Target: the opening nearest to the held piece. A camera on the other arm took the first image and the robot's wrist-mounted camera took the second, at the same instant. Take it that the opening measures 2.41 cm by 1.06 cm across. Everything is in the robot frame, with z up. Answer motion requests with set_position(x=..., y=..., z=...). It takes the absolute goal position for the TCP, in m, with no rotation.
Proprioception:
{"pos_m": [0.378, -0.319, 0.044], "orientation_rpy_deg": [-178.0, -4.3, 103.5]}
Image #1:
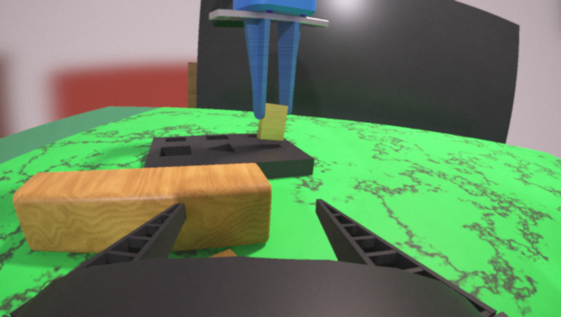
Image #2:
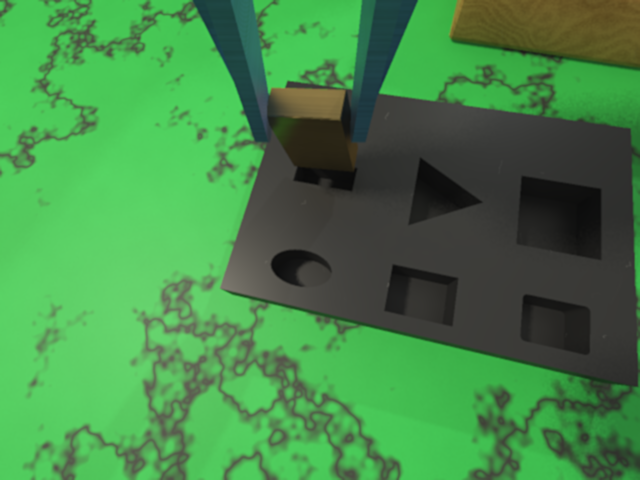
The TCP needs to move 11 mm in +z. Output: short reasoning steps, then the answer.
Now at [0.378, -0.319, 0.044]
Move by [0.000, 0.000, 0.011]
x: 0.378 + 0.000 = 0.378
y: -0.319 + 0.000 = -0.319
z: 0.044 + 0.011 = 0.055
Answer: set_position(x=0.378, y=-0.319, z=0.055)
